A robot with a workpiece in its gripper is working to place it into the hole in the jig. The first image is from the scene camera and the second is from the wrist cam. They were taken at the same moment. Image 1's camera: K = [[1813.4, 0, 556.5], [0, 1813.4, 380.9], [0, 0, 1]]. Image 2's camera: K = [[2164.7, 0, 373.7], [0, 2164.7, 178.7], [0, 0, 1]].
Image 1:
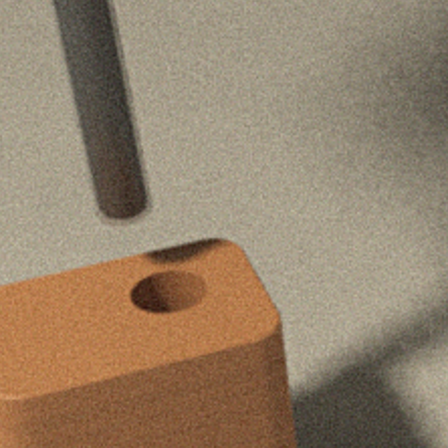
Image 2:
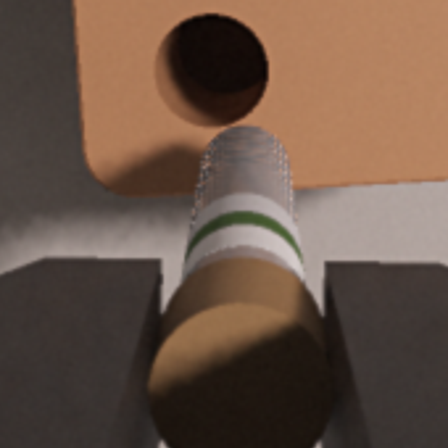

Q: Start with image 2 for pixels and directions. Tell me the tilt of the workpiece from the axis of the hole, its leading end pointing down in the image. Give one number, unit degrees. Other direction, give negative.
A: -1.2

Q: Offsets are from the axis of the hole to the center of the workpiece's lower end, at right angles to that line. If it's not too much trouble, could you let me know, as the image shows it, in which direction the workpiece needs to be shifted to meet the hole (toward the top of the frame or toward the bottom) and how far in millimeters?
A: Toward the top of the frame, 8.6 mm

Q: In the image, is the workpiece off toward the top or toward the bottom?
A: Bottom

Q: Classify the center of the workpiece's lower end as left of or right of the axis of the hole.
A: right

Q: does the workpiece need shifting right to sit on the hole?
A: no

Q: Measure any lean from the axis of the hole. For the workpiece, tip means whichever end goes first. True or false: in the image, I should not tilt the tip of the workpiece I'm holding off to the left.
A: True

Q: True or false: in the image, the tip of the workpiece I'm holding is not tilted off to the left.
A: False
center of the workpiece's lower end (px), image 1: (124, 212)
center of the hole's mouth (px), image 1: (169, 291)
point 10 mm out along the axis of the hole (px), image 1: (160, 235)
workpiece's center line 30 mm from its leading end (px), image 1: (86, 27)
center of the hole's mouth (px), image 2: (211, 70)
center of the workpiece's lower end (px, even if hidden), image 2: (245, 167)
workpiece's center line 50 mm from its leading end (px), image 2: (243, 264)
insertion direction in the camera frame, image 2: [-0.03, -0.13, 0.99]
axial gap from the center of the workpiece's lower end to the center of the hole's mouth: 9.7 mm
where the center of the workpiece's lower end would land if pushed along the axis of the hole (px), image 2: (248, 156)
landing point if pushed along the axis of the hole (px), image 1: (134, 266)

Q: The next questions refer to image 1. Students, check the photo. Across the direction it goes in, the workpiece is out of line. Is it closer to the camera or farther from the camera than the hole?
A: Farther

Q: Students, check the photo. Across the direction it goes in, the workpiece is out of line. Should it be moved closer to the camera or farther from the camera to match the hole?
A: Closer
